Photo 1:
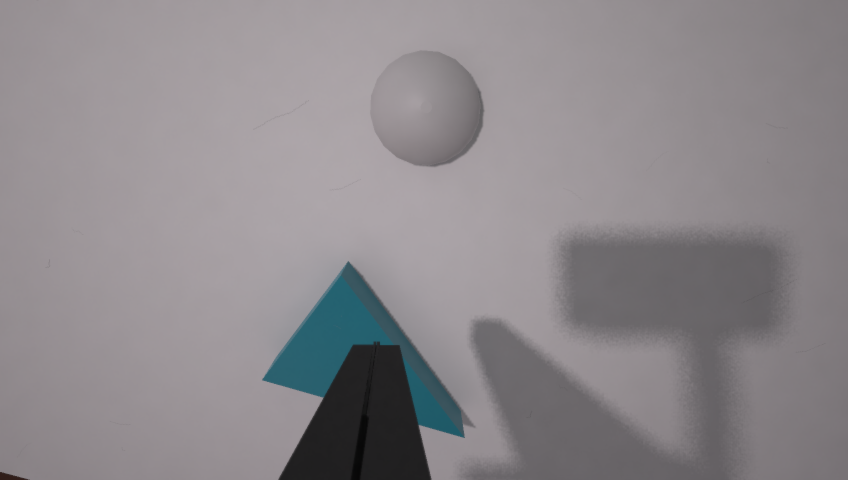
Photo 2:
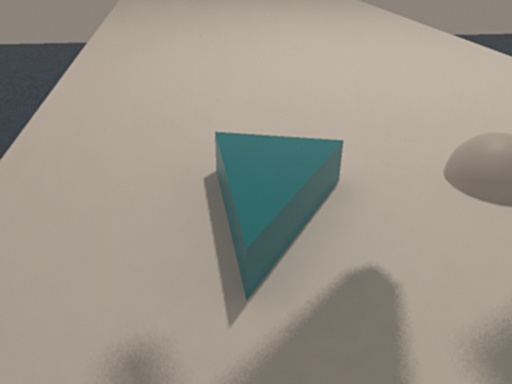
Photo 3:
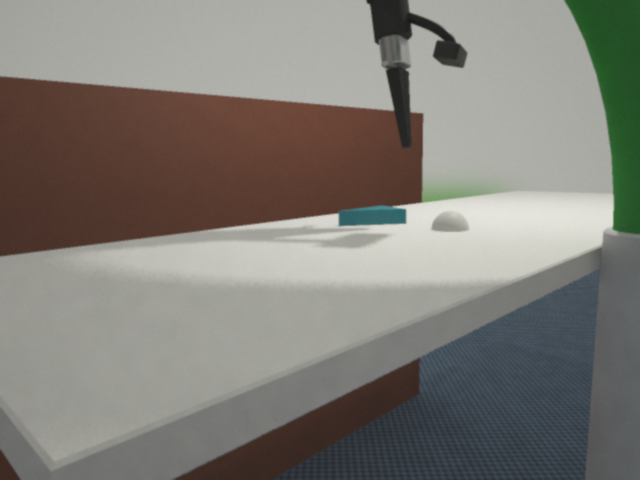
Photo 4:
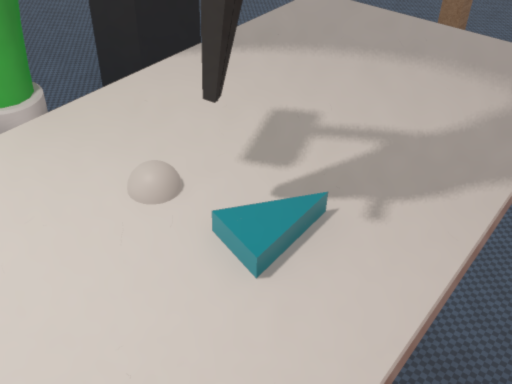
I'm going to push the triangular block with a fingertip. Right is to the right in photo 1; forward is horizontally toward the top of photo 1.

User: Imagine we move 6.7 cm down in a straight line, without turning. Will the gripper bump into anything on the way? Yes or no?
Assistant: No
